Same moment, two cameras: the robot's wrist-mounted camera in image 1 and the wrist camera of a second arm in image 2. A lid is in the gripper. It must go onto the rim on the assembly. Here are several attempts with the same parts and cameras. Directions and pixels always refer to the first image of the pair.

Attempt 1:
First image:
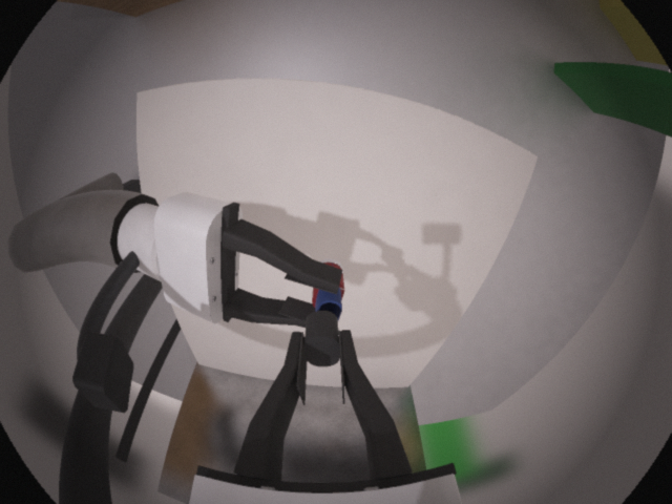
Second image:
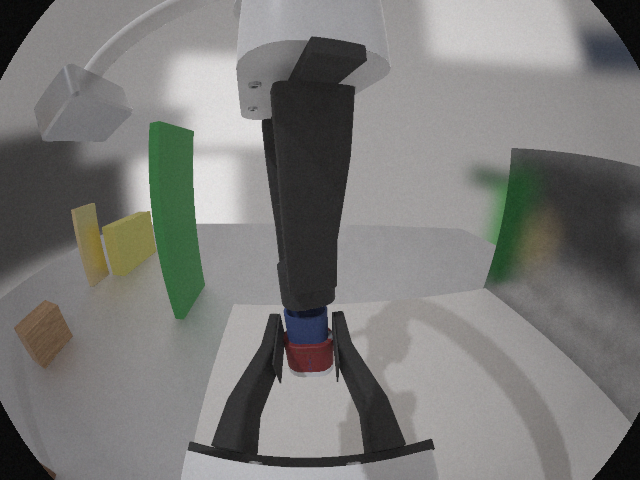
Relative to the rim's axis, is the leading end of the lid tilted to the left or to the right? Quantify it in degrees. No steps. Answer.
0.1 degrees right
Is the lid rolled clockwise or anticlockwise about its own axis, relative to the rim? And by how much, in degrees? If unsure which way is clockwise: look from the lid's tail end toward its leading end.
16.1 degrees anticlockwise
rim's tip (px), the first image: (328, 315)
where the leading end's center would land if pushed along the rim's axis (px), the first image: (322, 316)

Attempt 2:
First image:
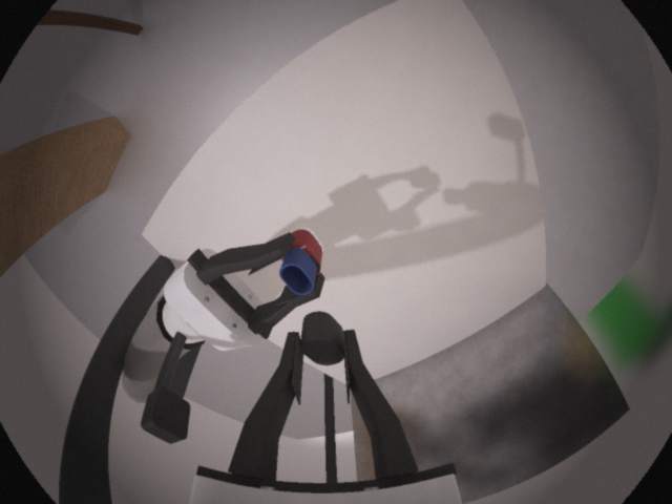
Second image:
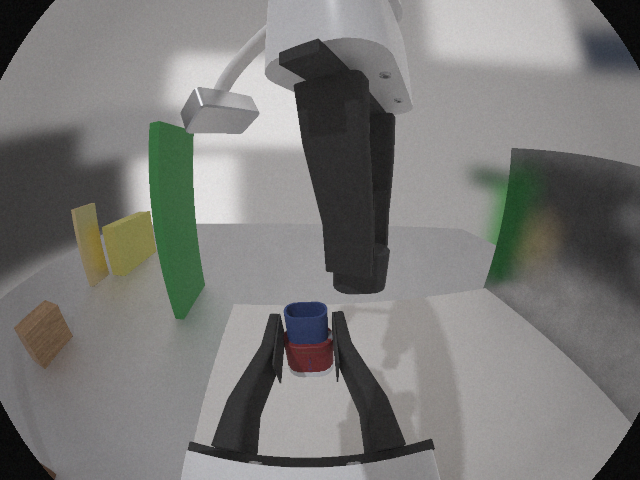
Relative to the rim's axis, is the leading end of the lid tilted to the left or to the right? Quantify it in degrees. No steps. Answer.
1.3 degrees left
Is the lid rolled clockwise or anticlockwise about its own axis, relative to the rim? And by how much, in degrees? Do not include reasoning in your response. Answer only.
0.3 degrees clockwise
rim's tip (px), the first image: (296, 280)
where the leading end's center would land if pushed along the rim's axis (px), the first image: (324, 310)
